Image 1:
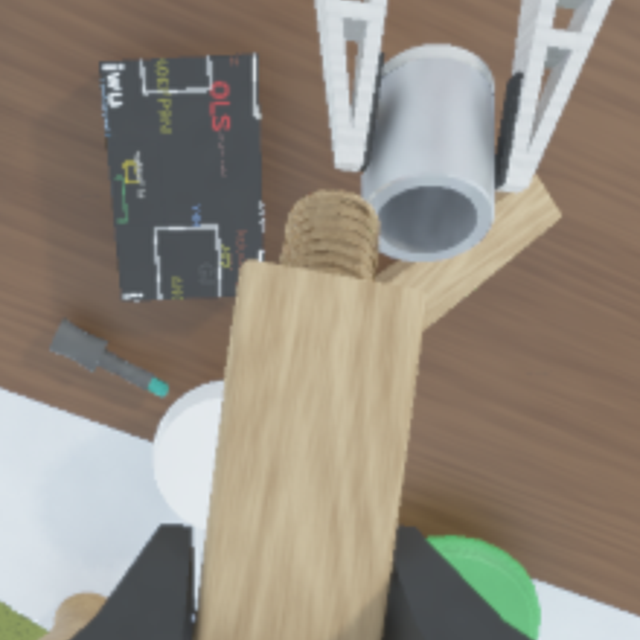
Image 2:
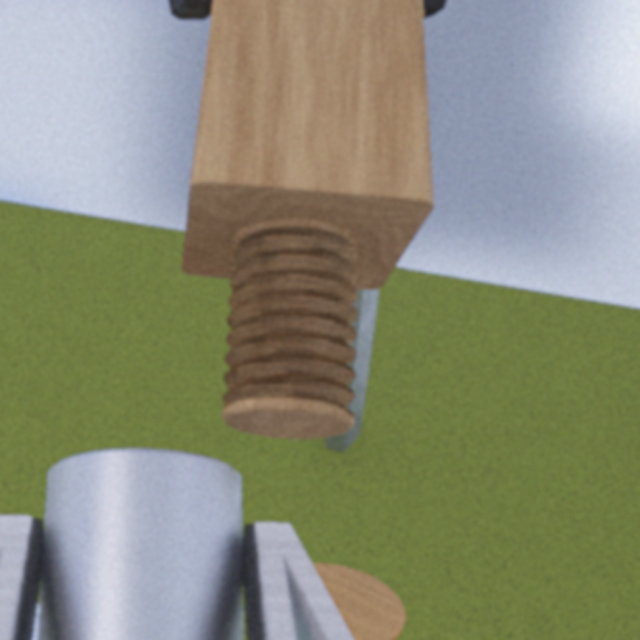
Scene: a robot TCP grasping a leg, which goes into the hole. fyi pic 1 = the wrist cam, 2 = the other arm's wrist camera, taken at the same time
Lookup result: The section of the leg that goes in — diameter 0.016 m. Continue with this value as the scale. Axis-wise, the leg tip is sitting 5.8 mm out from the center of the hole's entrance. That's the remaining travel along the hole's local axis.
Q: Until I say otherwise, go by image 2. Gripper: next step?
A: Tilt the leg's rear end 3.8 degrees left and 5.0 degrees away from the camera, pivoting on its tip. Shift the leg 16.7 mm left and 2.0 mm away from the camera. Then guide it straight in.
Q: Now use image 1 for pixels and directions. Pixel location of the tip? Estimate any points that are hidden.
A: (333, 224)
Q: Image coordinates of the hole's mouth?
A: (426, 221)
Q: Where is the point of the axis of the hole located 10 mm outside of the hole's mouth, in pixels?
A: (425, 269)
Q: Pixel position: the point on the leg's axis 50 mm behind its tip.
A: (300, 480)
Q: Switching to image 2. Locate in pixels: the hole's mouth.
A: (145, 476)
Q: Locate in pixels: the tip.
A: (286, 424)
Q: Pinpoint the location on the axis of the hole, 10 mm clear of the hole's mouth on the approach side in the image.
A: (147, 397)
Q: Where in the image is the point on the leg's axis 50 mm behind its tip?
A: (303, 58)
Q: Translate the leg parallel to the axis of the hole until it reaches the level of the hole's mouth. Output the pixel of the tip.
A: (288, 472)
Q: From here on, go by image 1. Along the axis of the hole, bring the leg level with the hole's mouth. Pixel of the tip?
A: (335, 195)
